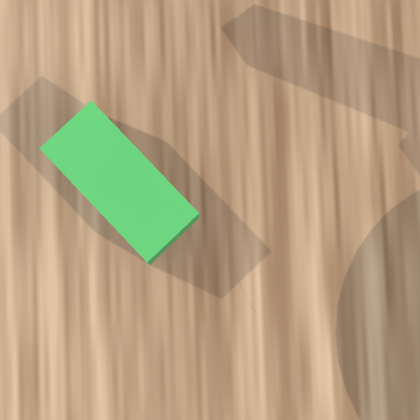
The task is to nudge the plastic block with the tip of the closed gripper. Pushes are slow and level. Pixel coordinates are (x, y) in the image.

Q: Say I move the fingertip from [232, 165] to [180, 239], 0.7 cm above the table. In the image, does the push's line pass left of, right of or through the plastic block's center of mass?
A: Right of it

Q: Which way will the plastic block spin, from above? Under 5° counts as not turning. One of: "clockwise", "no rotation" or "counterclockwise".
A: clockwise
